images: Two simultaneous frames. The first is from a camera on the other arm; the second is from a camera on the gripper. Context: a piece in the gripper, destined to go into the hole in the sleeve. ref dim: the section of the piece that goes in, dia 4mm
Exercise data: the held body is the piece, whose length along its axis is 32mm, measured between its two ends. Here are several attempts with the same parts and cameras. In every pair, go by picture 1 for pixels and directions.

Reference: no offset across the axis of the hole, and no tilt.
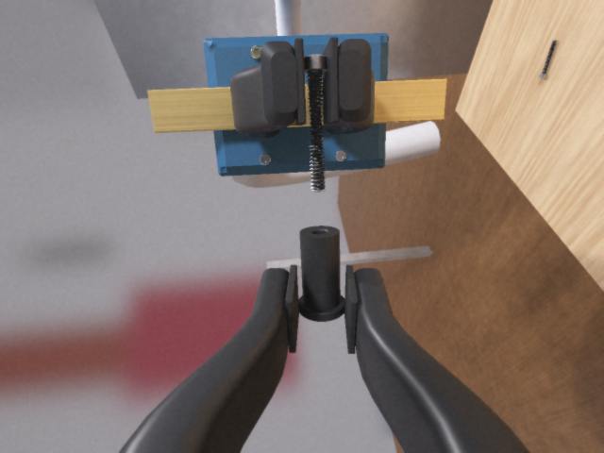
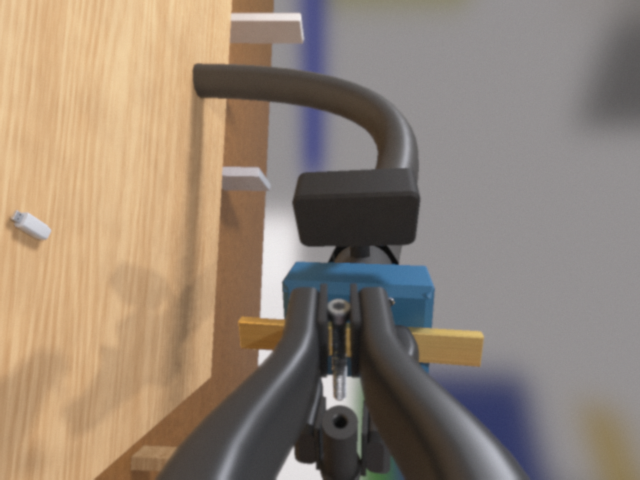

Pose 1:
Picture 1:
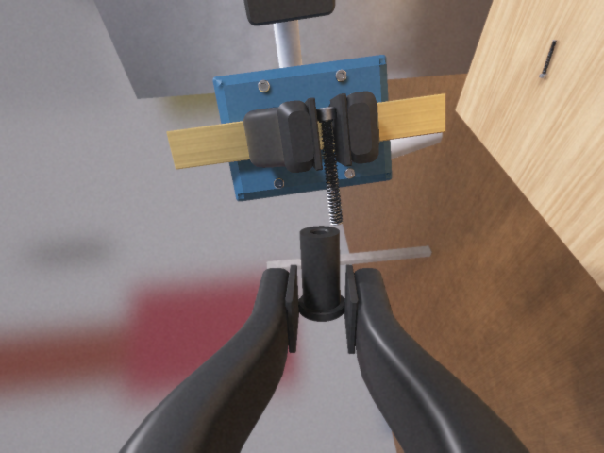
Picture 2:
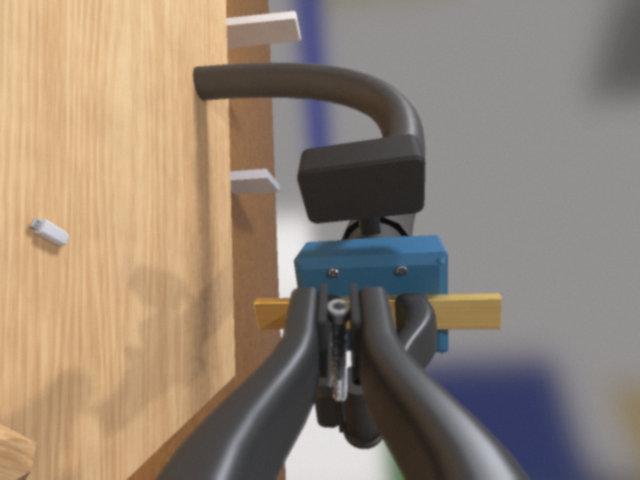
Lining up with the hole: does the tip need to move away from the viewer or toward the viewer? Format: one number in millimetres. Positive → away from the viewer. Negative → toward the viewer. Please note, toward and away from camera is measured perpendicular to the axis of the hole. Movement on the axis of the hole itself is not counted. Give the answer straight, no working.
-6.5
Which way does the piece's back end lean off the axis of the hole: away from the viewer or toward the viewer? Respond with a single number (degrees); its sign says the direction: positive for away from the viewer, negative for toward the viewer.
-1
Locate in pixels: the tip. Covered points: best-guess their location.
(336, 223)
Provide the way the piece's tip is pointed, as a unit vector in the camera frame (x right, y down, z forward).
[0.13, 0.95, 0.29]

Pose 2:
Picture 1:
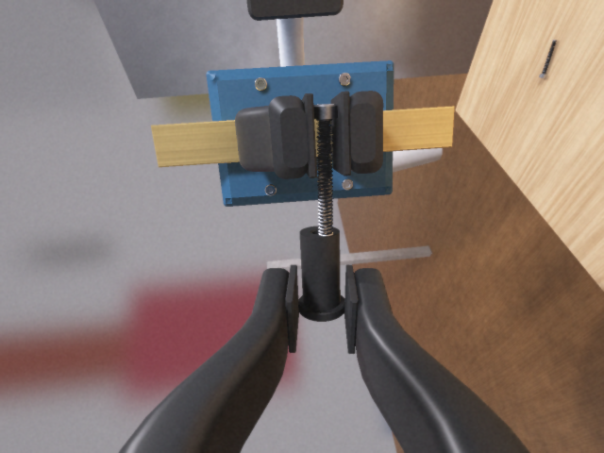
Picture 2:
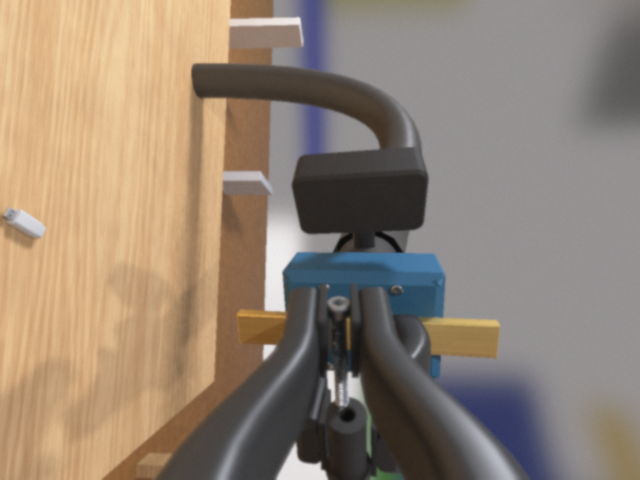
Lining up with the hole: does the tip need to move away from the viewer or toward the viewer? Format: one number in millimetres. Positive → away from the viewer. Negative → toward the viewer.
3.5
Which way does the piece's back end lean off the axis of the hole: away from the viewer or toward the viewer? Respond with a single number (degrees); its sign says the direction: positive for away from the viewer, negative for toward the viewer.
-5
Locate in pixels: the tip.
(325, 234)
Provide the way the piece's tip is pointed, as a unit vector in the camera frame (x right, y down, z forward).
[0.04, 0.93, 0.36]

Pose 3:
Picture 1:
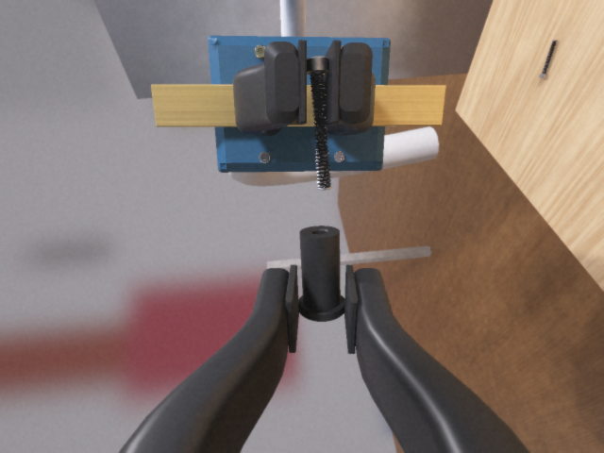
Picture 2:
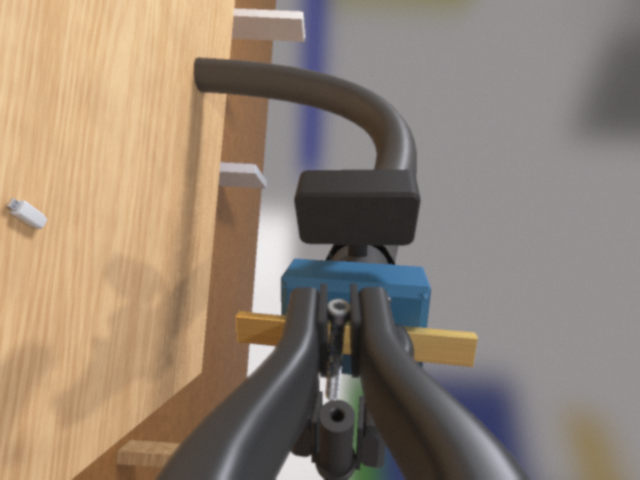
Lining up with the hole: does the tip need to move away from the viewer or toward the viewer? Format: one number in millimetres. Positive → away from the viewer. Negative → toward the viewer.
-2.3
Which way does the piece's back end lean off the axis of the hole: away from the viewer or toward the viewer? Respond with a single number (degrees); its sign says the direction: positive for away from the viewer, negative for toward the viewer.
0
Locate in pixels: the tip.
(324, 188)
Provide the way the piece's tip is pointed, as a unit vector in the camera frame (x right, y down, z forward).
[0.08, 0.96, 0.28]

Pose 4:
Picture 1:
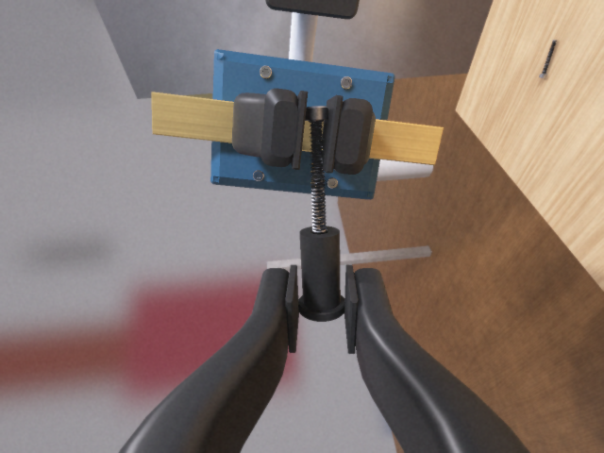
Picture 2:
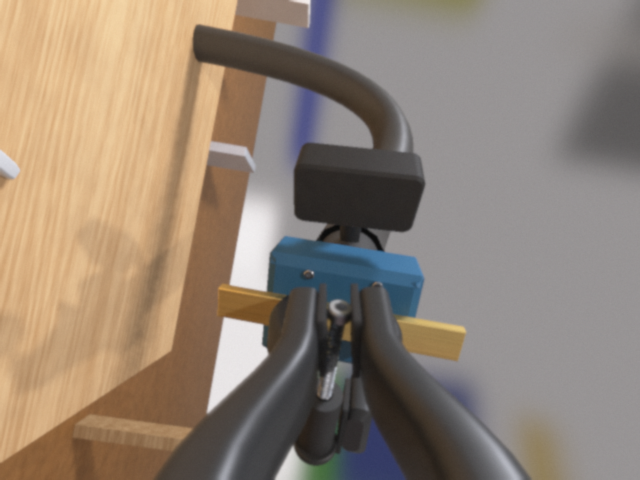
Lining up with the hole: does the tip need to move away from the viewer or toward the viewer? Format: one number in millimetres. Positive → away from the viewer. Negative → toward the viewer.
0.0
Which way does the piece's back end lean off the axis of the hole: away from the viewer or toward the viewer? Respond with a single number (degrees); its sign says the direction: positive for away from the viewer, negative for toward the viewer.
0
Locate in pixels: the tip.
(319, 230)
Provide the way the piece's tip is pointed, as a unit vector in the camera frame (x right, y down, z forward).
[0.04, 0.96, 0.28]

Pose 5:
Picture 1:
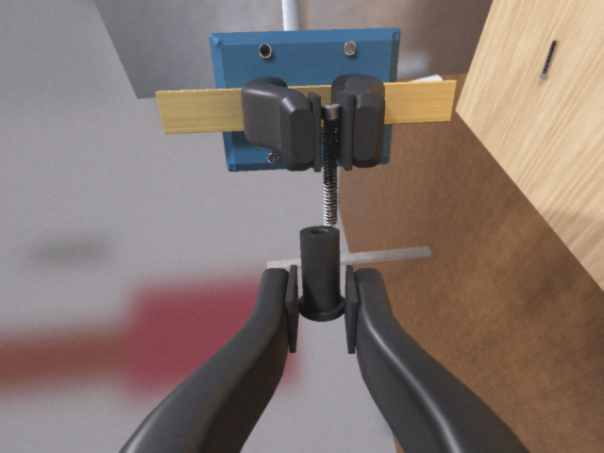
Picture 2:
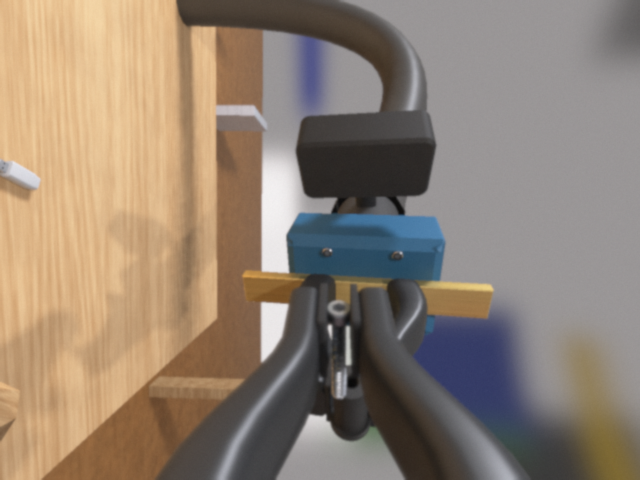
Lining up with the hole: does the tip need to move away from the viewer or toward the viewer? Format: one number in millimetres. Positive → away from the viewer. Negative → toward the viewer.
-4.7
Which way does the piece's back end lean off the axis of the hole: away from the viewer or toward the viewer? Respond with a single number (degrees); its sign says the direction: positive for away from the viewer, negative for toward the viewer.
-8
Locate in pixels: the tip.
(330, 223)
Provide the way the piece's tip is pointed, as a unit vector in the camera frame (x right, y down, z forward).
[0.04, 0.91, 0.40]
